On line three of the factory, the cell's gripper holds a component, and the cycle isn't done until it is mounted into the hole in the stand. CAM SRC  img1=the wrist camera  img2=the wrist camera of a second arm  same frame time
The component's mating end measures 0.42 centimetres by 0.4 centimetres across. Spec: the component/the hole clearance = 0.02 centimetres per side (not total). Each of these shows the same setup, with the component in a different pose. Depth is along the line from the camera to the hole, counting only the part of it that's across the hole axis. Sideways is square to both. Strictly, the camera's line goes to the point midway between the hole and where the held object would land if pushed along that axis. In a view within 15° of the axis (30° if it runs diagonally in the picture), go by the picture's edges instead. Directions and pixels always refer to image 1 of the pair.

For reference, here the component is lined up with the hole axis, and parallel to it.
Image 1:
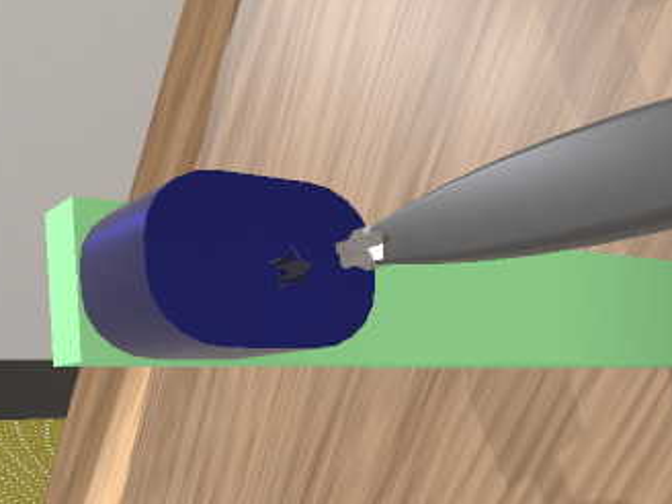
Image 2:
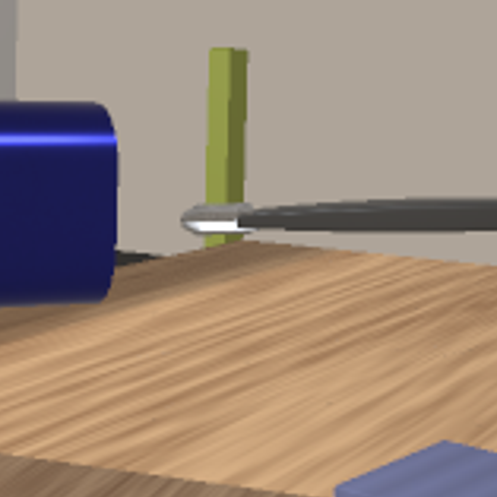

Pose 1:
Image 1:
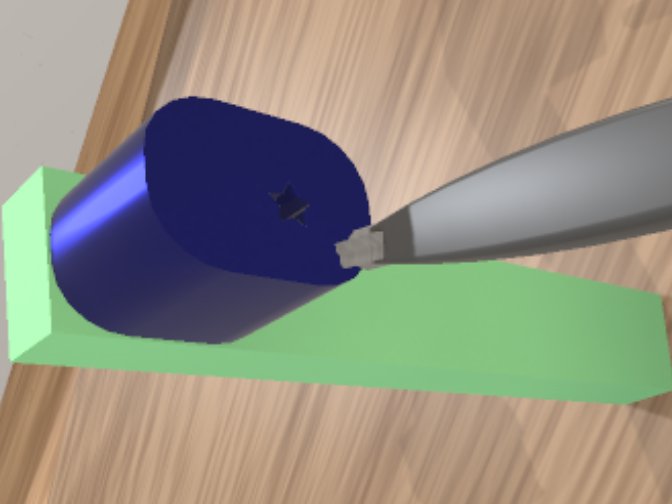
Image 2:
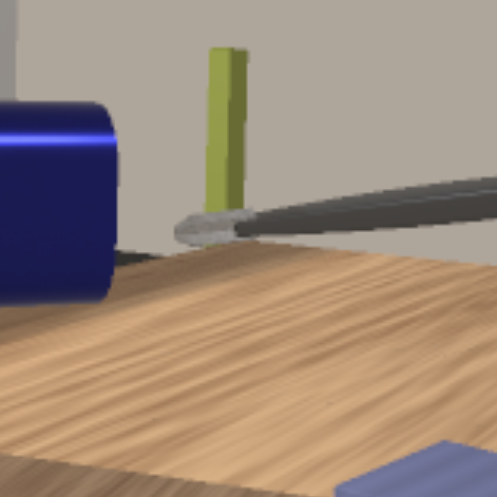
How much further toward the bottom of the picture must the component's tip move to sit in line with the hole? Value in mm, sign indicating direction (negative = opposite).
-7.1
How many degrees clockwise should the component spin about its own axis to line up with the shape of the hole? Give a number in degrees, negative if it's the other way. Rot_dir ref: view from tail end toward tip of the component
+3
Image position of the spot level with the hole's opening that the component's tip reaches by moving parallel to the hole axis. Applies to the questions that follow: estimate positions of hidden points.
(303, 278)

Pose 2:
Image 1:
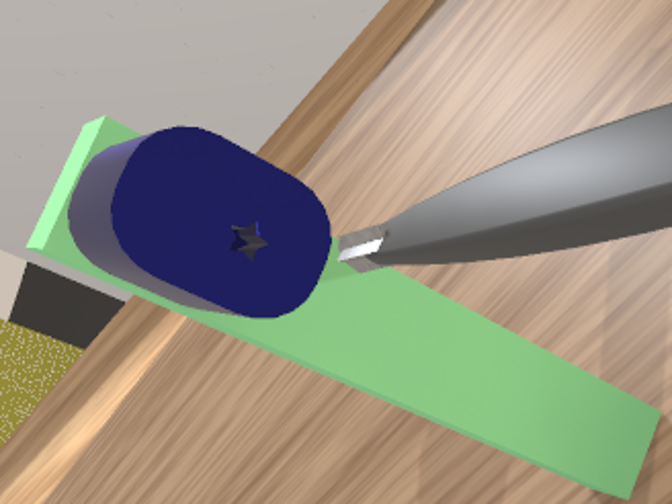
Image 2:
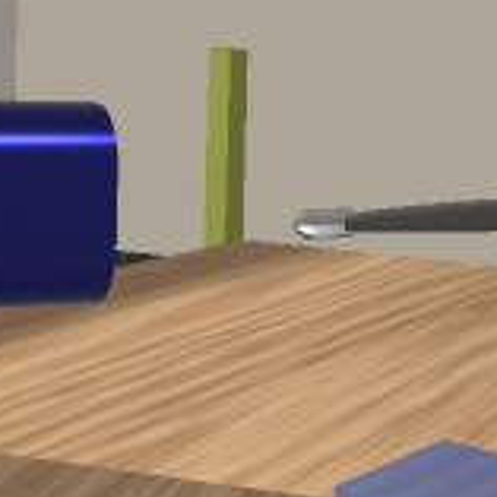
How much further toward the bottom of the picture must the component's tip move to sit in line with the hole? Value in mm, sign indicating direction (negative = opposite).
-1.6
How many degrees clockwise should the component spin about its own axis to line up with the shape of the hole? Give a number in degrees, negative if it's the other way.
-2
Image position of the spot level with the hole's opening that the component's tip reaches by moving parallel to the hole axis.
(250, 253)

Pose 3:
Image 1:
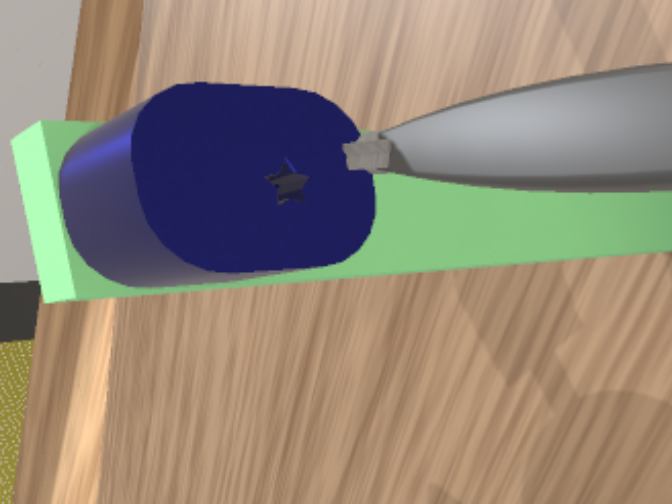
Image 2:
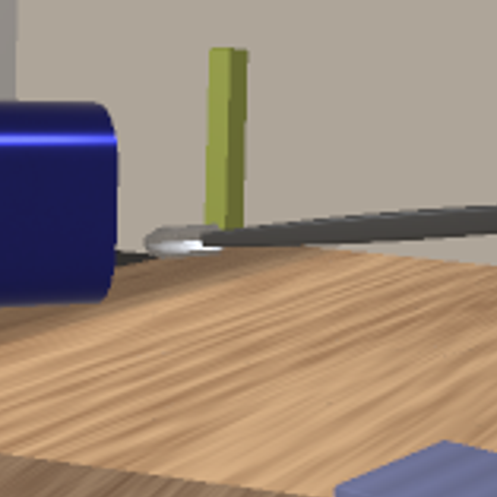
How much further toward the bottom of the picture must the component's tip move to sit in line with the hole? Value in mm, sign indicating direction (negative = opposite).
+0.9
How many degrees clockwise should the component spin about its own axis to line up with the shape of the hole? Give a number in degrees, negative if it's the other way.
-10
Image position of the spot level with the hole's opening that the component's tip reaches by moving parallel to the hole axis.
(315, 167)

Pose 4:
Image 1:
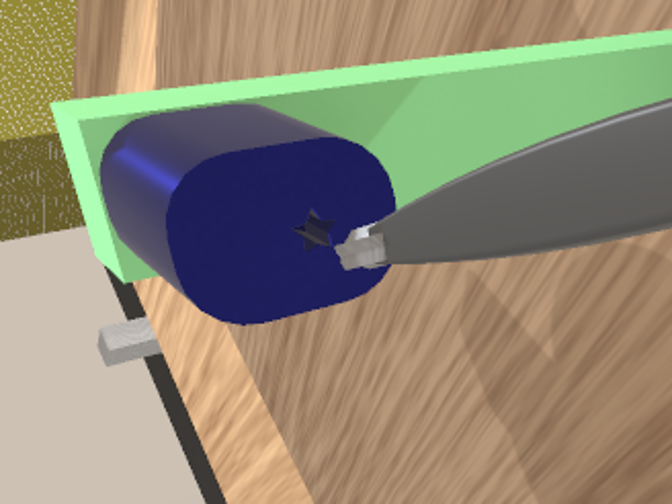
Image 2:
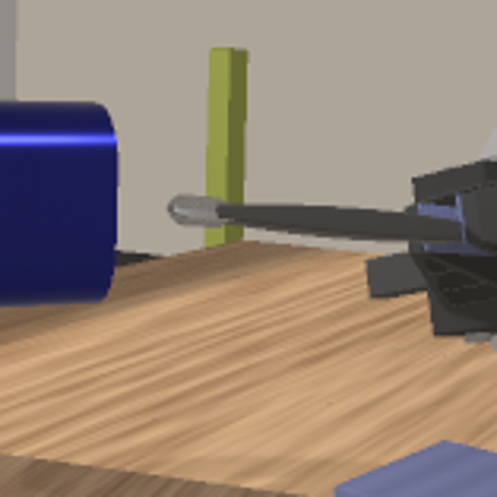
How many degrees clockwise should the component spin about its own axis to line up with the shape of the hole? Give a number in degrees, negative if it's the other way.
-11
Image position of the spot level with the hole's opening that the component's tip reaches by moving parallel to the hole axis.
(301, 229)
